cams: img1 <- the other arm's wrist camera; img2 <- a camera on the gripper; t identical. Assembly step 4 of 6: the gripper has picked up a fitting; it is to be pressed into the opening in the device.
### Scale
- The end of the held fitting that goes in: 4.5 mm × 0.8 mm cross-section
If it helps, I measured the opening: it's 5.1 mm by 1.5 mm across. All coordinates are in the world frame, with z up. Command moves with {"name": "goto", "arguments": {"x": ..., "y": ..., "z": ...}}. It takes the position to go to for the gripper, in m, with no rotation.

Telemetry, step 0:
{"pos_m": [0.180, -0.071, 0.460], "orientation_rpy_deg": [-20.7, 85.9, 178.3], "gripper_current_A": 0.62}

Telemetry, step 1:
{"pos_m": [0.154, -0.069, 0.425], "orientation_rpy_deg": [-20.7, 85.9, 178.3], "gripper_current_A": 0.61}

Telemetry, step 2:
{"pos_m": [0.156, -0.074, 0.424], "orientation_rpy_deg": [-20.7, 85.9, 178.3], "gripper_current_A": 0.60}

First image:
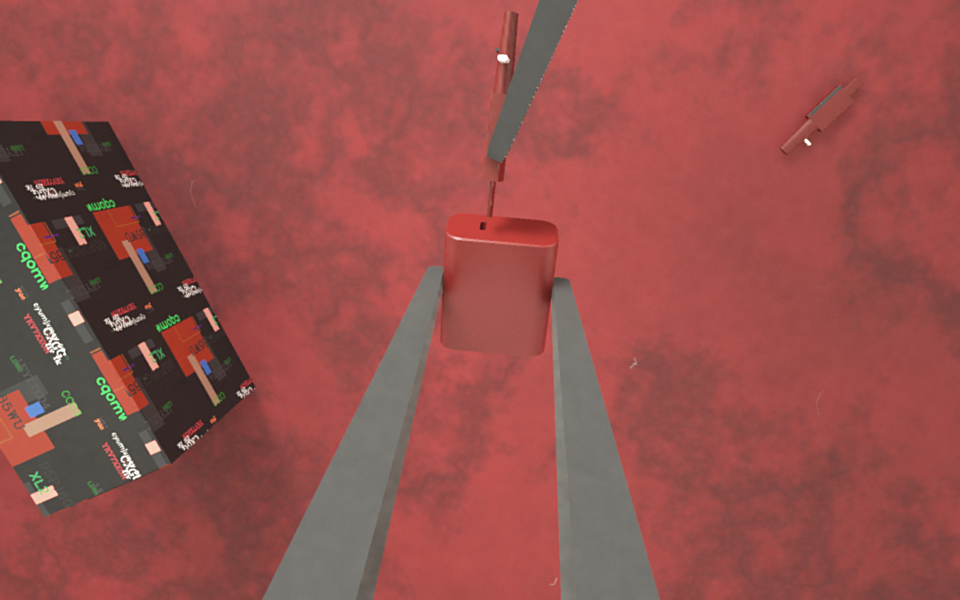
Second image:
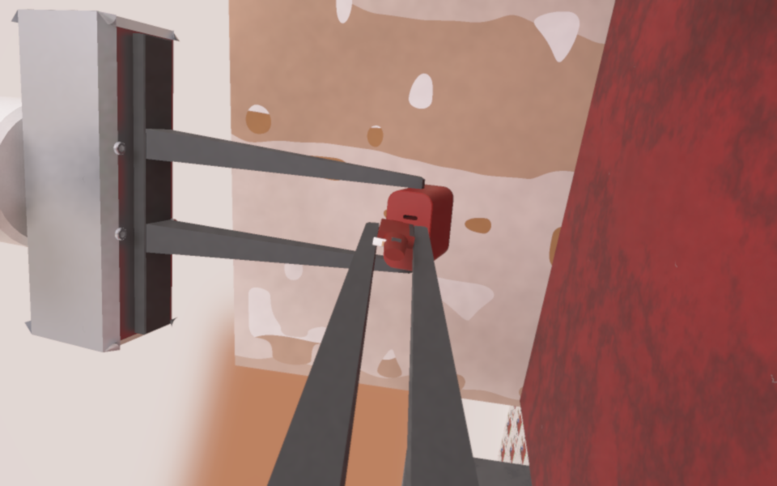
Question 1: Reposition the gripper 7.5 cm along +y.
{"name": "goto", "arguments": {"x": 0.156, "y": 0.001, "z": 0.424}}
